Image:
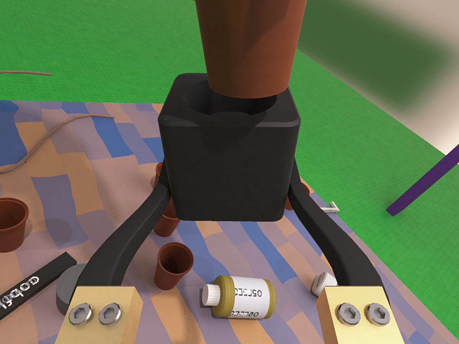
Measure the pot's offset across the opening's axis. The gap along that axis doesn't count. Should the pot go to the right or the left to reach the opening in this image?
The left
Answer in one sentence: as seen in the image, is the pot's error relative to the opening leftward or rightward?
Its error is rightward.
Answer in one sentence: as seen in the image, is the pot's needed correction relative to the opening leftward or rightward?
Its needed correction is leftward.
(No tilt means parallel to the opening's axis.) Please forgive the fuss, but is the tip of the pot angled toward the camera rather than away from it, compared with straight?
Yes
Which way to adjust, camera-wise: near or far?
Far.
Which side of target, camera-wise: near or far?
Near.
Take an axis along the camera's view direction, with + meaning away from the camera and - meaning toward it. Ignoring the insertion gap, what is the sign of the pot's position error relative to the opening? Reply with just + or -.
-
